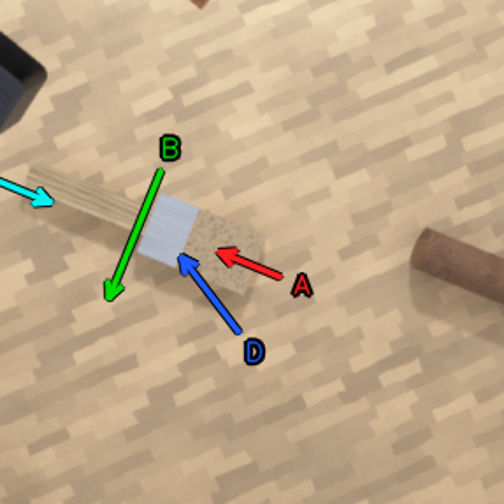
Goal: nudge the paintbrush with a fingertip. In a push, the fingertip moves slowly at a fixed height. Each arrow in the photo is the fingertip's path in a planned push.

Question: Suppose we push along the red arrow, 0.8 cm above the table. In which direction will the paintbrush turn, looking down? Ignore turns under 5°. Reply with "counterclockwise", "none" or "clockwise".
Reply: none

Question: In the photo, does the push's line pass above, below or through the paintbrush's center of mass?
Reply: Through it

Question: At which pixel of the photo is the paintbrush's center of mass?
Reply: (157, 226)
